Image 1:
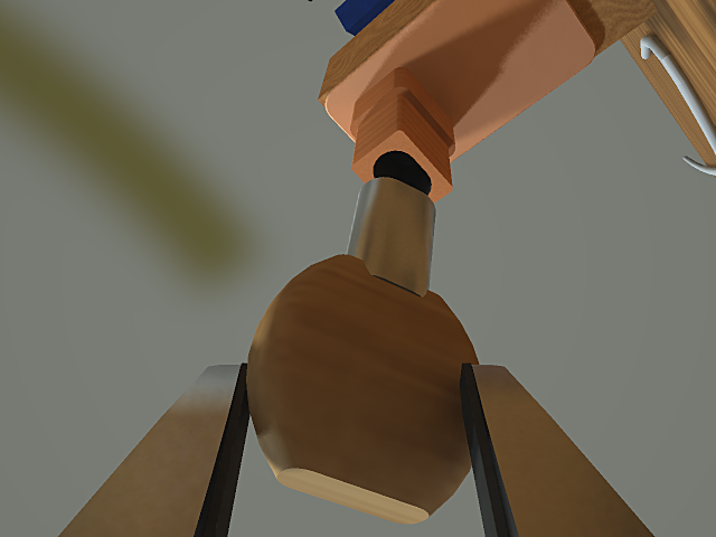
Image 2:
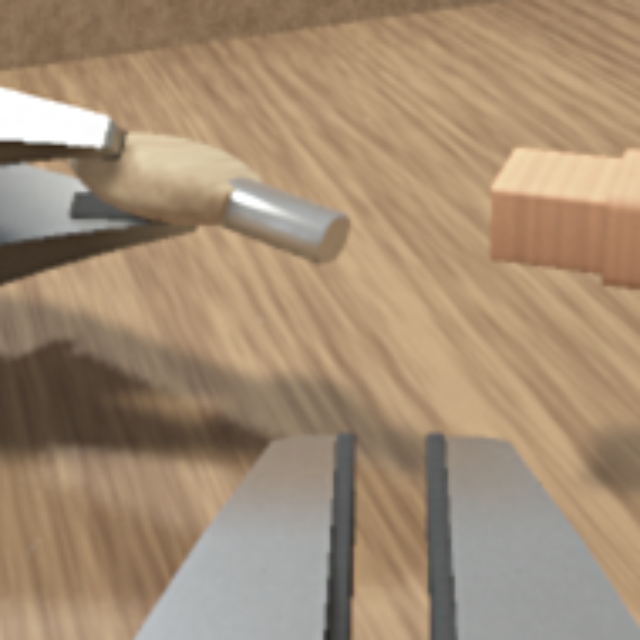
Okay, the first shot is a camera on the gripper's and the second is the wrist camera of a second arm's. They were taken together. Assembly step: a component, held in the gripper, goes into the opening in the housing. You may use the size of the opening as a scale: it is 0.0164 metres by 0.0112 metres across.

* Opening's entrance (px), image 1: (402, 178)
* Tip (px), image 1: (397, 202)
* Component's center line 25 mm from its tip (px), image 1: (382, 304)
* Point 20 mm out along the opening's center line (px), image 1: (401, 222)
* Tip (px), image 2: (334, 240)
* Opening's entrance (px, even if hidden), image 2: (504, 202)
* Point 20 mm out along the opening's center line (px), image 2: (409, 191)
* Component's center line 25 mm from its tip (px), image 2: (229, 199)
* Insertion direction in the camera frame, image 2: [0.95, 0.12, -0.29]
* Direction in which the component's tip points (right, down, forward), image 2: [0.90, 0.34, -0.28]
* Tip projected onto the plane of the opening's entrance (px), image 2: (490, 260)
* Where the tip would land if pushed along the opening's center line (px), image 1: (399, 129)
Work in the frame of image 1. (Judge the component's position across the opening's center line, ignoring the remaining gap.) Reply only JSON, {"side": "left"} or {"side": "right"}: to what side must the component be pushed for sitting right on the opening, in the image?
{"side": "right"}
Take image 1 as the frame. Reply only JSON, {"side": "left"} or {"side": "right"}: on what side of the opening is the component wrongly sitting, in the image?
{"side": "left"}
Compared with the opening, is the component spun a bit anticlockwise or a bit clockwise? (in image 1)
anticlockwise
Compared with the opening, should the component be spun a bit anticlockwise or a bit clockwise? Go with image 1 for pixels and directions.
clockwise
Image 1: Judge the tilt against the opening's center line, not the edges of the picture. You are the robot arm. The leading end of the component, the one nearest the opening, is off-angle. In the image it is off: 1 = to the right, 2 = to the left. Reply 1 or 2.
1
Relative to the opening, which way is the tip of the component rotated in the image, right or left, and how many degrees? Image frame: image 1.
Right, 5 degrees
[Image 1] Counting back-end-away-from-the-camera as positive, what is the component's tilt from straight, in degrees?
12 degrees
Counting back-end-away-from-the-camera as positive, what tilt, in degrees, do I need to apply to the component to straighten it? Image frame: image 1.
-12 degrees
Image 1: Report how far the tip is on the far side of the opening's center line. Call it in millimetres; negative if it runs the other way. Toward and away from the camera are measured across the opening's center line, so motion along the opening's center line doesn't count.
-13.1
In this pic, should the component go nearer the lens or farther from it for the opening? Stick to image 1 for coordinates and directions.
Farther
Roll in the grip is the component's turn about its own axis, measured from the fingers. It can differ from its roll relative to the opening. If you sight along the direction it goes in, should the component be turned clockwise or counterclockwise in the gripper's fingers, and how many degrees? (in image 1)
Counterclockwise, 27 degrees
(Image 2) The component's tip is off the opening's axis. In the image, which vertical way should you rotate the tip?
Up
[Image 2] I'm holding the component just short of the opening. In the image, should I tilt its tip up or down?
Up
